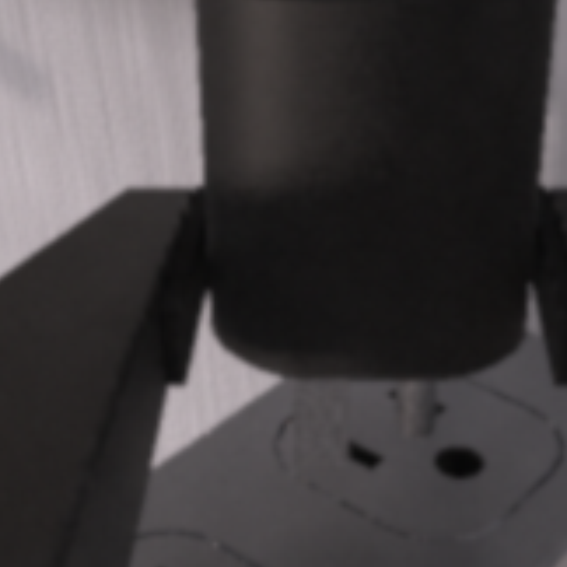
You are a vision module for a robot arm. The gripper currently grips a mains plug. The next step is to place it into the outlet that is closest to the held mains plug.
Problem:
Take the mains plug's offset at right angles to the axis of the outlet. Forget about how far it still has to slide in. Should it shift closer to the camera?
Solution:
No
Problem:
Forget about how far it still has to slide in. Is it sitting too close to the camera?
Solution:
Yes
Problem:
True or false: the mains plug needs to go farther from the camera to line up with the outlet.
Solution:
True
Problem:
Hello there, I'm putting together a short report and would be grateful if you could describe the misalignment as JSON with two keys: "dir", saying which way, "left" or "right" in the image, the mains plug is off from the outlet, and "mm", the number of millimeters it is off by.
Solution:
{"dir": "left", "mm": 7}
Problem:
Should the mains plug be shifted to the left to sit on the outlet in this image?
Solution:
No
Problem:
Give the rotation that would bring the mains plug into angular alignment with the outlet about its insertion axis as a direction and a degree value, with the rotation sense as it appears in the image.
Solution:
clockwise 39 deg
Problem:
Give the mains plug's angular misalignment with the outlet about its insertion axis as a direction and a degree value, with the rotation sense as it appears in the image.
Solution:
anticlockwise 39 deg
